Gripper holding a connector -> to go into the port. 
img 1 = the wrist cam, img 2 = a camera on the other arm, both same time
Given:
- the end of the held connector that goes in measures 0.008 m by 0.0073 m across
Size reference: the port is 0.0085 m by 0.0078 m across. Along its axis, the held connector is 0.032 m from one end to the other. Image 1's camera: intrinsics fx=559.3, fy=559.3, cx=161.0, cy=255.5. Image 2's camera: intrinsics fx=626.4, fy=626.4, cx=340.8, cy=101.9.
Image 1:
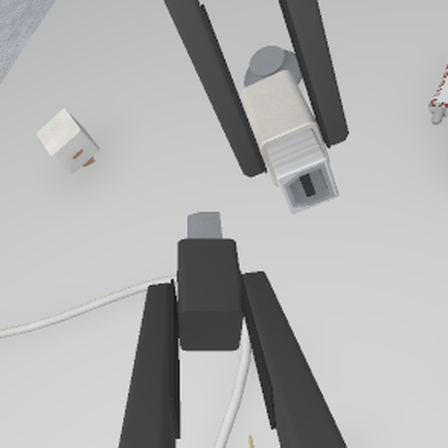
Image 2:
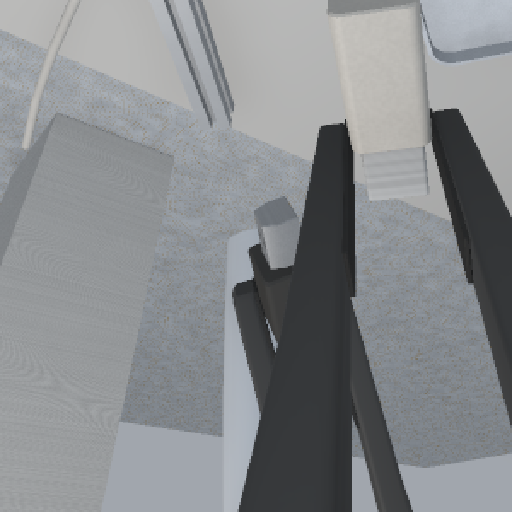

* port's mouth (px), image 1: (308, 188)
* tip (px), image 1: (202, 224)
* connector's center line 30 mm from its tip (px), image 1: (210, 321)
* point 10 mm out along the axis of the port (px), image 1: (320, 215)
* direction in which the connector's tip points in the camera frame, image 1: [0.01, -0.68, 0.73]
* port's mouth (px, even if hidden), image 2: (397, 178)
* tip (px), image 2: (274, 211)
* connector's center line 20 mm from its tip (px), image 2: (288, 281)
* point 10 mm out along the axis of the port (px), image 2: (402, 214)
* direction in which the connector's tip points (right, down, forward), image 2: [-0.09, -0.85, -0.51]
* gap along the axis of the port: 0.22 cm
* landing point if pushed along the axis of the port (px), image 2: (272, 204)
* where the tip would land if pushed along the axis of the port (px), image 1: (201, 218)

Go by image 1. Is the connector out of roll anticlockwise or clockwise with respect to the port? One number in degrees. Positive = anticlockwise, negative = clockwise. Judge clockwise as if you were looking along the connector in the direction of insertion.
-25

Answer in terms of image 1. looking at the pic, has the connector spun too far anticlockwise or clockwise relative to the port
clockwise

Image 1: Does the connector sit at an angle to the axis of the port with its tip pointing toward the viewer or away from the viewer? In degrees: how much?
away, 2 deg

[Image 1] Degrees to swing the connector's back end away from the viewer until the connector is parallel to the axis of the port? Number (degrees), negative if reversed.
2

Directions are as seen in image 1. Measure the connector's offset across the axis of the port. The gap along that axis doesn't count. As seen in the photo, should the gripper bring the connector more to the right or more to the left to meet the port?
It should bring it more to the right.

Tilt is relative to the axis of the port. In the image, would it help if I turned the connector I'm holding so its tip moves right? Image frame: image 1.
No

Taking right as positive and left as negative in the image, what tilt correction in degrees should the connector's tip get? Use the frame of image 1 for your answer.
-4°

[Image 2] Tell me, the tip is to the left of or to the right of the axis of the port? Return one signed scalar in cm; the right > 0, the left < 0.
-2.57

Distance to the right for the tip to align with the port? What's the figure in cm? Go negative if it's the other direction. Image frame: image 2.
2.57
